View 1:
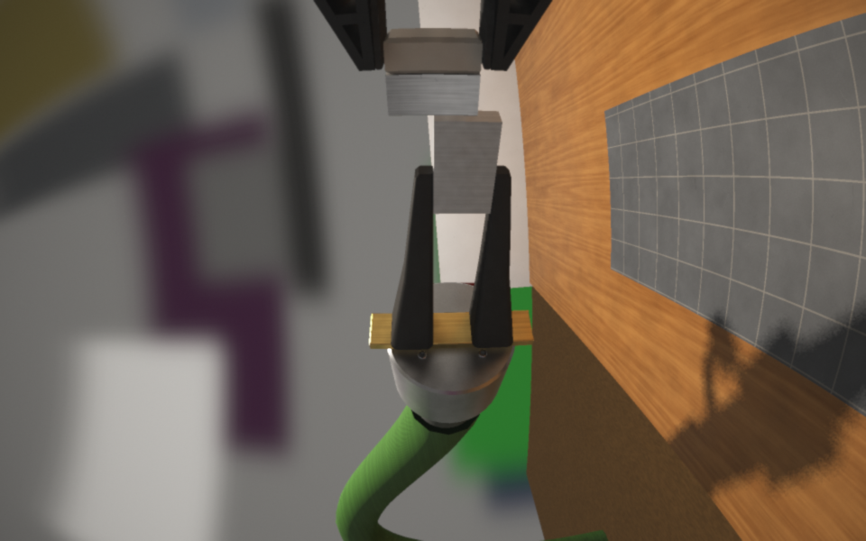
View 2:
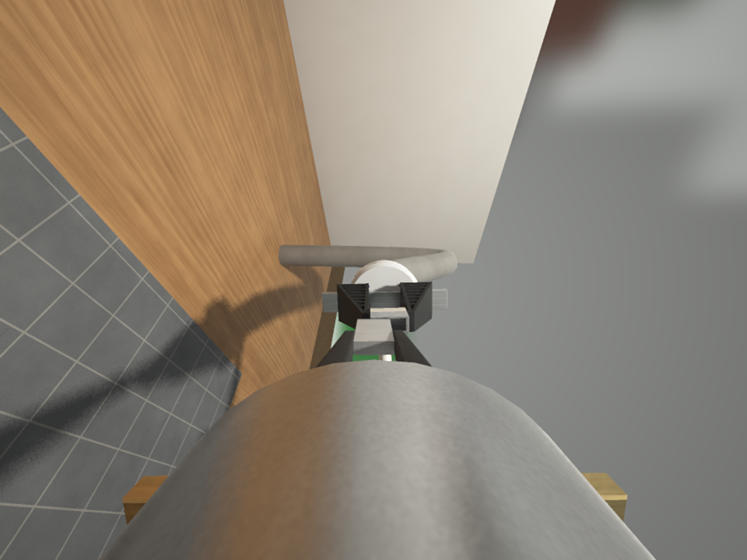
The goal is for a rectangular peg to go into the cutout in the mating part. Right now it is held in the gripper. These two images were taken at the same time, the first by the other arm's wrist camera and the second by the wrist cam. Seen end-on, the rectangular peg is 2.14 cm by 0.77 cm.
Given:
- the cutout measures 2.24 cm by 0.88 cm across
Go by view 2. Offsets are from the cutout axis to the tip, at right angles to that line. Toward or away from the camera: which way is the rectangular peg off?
Toward the camera
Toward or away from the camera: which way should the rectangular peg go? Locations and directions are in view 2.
Away from the camera
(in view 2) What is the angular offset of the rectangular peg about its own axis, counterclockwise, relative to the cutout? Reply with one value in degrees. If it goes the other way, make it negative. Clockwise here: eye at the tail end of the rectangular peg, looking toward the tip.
-1
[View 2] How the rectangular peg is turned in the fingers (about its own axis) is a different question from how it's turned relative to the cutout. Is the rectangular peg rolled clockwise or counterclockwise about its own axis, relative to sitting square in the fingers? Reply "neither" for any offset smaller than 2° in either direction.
neither
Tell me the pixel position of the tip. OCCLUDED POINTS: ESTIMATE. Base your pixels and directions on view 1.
(467, 115)
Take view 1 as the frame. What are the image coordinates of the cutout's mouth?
(433, 106)
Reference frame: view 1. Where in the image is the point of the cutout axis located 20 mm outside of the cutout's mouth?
(433, 159)
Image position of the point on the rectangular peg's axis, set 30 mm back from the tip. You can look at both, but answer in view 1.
(462, 188)
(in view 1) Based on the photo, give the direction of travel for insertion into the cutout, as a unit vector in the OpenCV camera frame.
[0.00, -0.63, -0.78]
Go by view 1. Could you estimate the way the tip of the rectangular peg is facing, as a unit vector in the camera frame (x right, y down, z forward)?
[0.00, -0.63, -0.78]
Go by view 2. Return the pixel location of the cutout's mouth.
(389, 325)
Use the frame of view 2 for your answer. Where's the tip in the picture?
(373, 324)
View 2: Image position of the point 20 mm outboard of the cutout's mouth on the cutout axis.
(391, 336)
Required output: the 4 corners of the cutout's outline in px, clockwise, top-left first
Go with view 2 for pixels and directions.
(373, 319), (406, 318), (406, 331), (373, 332)
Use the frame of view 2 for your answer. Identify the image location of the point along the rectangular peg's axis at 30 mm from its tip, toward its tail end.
(373, 341)
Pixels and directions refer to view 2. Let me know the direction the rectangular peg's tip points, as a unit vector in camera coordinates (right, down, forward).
[0.00, -0.16, 0.99]
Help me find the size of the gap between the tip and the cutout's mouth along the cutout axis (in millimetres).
4 mm
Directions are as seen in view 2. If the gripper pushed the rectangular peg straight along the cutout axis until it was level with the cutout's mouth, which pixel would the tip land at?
(373, 322)
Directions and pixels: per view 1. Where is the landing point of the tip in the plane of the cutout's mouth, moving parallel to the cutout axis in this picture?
(467, 104)
